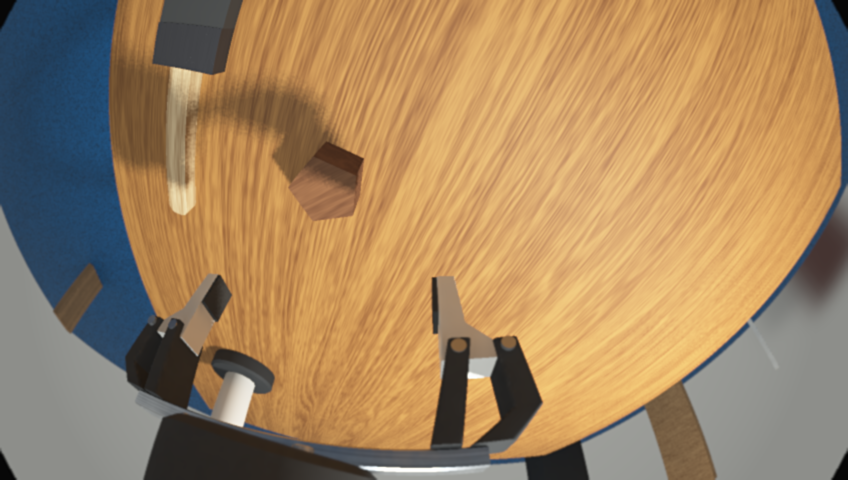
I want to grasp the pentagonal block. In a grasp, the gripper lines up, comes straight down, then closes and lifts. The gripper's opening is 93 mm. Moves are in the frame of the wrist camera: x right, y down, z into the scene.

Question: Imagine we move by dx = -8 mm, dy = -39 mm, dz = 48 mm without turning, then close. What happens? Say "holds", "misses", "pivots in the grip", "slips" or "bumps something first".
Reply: holds

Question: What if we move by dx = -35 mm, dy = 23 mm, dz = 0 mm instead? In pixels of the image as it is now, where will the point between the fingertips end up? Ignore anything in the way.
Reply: (251, 333)

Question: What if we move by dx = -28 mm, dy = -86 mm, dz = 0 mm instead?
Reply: (269, 96)

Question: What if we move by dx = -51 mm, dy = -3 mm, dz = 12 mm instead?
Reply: (234, 274)

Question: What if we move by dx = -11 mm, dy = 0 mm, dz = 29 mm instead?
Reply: (315, 278)
